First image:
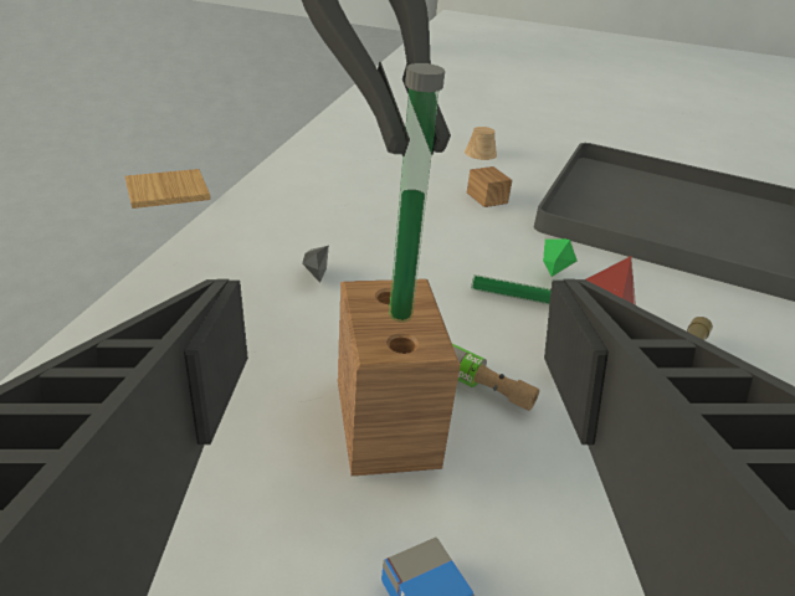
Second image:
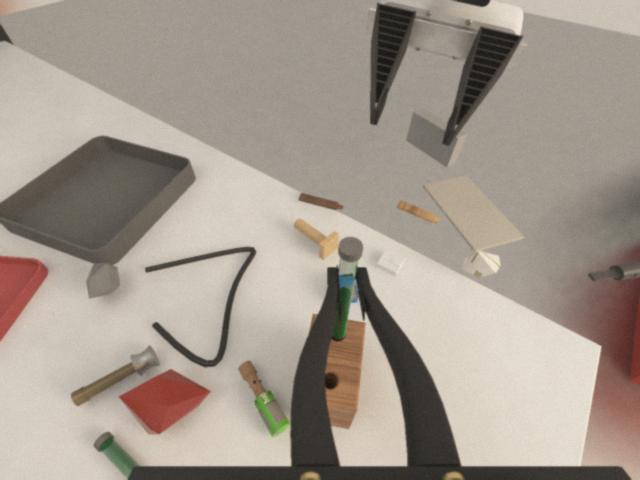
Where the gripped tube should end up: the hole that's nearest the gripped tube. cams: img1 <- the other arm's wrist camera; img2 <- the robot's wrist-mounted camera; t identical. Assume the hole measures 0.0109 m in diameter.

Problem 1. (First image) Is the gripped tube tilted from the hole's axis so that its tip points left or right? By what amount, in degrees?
0°

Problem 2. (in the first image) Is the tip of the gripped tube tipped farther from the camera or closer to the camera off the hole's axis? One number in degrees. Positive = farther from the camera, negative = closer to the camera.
+1

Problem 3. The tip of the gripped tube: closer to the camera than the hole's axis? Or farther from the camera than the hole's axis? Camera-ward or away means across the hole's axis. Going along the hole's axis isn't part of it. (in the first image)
farther

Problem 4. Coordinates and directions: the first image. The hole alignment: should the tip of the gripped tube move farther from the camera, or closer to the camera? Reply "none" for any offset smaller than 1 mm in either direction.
closer
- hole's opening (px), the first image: [402, 343]
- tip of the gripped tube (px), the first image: [400, 316]
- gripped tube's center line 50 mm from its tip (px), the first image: [412, 205]
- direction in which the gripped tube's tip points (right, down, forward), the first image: [-0.08, 0.81, 0.58]
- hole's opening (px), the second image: [337, 333]
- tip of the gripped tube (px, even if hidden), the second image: [338, 333]
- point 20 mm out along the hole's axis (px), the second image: [338, 321]
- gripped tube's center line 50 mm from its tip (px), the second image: [343, 296]
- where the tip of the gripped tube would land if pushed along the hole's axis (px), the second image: [337, 339]
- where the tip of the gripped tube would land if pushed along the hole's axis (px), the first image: [398, 336]
